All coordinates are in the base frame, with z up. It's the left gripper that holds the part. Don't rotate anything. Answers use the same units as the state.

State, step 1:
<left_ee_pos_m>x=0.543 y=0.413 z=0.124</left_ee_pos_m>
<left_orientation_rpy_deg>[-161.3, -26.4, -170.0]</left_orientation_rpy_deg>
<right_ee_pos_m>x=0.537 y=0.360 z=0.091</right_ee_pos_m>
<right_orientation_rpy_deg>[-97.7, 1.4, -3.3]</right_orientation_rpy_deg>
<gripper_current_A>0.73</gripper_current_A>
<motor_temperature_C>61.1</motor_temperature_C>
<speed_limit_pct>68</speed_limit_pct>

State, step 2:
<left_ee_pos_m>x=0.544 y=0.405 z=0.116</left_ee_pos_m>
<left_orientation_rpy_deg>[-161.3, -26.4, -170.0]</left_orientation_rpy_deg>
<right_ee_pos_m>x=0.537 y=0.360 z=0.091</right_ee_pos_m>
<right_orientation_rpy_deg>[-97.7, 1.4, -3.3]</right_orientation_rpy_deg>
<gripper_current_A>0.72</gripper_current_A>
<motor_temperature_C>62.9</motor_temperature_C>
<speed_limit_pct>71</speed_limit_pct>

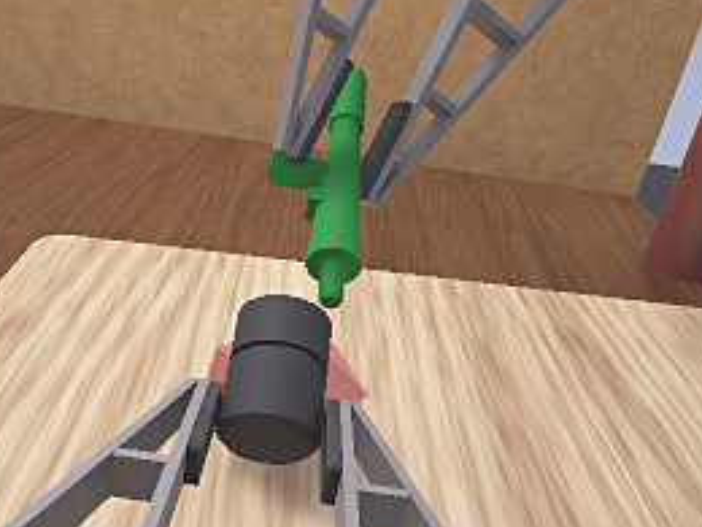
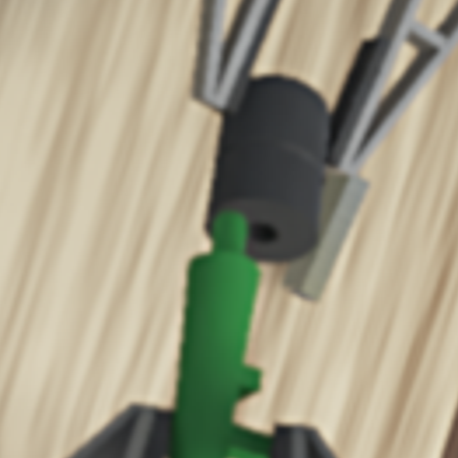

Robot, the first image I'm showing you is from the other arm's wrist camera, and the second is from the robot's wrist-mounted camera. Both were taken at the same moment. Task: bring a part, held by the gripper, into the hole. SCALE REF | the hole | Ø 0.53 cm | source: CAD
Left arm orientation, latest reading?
[-161.3, -26.4, -170.0]
